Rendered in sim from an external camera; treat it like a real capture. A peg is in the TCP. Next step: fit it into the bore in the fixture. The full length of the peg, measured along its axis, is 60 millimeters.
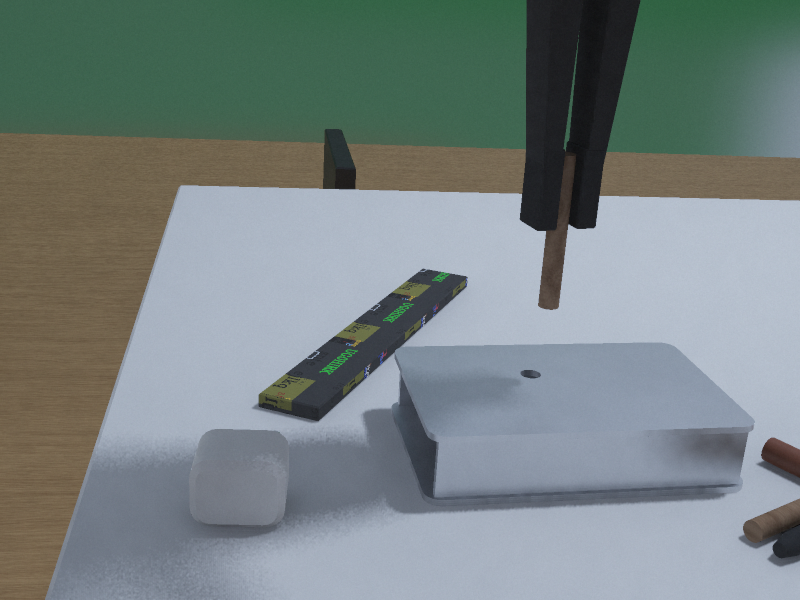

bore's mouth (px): (530, 374)
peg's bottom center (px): (548, 306)
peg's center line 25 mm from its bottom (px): (555, 244)
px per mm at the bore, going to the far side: 1.0
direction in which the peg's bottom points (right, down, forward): [-0.06, 0.94, 0.35]
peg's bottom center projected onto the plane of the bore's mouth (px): (540, 378)
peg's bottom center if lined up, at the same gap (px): (538, 302)
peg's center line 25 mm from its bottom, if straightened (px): (555, 244)

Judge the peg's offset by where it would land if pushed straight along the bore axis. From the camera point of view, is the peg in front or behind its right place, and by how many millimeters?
In front, 2.9 mm

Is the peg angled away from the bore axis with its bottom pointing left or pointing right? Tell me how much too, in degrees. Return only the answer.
0°

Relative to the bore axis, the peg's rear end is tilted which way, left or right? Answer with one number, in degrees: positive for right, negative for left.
0
